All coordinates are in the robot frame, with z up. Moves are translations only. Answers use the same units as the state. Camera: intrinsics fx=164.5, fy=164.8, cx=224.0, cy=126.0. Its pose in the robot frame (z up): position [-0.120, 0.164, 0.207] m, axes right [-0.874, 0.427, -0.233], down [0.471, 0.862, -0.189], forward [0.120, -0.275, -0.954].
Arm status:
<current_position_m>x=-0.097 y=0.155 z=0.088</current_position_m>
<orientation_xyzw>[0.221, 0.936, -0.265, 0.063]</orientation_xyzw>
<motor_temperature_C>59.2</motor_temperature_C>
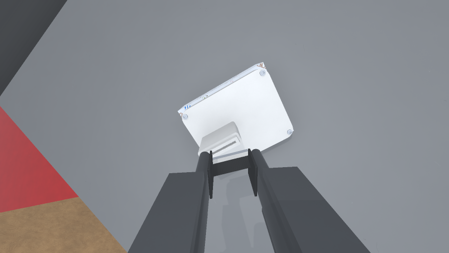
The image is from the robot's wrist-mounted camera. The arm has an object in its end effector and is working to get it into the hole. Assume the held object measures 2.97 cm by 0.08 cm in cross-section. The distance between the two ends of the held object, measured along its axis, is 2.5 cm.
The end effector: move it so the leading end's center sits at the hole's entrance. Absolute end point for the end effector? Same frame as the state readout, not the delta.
x=-0.090 y=0.148 z=0.082

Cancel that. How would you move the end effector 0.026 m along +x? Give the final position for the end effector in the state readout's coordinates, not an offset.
x=-0.071 y=0.155 z=0.088
